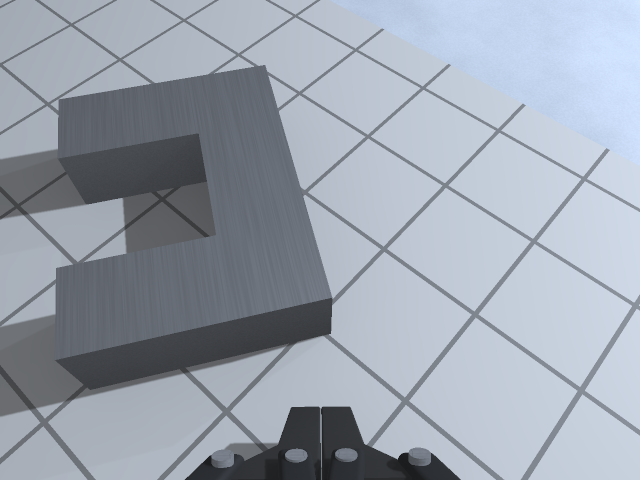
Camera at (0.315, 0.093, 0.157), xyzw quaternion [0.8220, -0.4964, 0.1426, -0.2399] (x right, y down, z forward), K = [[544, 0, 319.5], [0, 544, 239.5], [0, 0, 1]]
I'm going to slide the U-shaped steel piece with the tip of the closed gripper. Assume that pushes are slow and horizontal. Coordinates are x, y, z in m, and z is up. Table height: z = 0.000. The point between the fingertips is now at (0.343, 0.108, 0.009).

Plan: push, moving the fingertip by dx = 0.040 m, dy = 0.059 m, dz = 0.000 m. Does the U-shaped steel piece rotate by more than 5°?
No

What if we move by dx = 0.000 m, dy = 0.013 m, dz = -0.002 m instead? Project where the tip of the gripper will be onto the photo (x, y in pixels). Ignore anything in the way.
(277, 418)

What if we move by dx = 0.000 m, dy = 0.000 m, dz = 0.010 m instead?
(321, 432)

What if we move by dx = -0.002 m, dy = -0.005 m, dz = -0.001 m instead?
(334, 456)

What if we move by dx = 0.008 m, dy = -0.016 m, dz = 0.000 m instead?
(388, 443)

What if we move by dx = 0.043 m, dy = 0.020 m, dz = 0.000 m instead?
(328, 282)
